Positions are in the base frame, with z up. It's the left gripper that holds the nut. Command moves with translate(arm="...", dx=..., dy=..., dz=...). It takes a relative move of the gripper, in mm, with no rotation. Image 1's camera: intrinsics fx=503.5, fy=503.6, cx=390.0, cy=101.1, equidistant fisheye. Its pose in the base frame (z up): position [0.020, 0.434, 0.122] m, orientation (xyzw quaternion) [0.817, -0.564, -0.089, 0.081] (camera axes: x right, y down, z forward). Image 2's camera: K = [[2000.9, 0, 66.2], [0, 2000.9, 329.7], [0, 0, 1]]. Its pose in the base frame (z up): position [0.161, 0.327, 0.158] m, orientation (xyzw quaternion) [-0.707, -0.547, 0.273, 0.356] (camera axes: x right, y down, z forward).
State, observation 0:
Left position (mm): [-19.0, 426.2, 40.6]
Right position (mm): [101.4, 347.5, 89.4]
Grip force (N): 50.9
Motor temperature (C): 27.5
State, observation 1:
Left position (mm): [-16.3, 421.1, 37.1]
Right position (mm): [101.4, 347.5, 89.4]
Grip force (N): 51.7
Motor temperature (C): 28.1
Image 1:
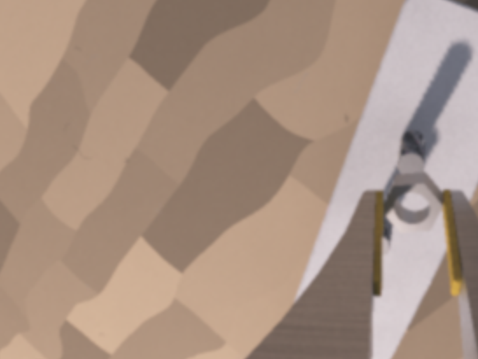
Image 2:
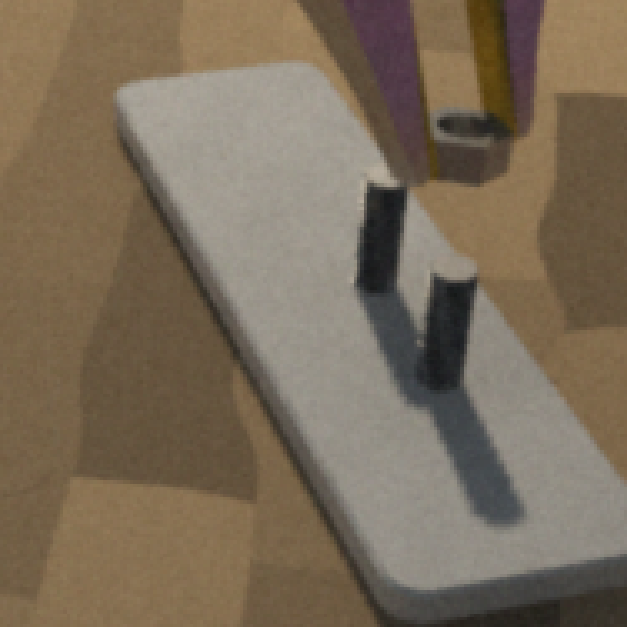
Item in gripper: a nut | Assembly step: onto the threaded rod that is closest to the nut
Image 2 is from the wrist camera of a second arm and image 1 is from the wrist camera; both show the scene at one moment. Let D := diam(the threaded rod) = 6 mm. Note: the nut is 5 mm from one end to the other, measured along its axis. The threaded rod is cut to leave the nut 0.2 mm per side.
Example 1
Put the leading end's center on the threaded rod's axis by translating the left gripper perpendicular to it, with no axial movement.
translate(arm="left", dx=0.4, dy=1.0, dz=0.0)
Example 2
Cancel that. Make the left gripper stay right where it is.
translate(arm="left", dx=0.0, dy=0.0, dz=0.0)
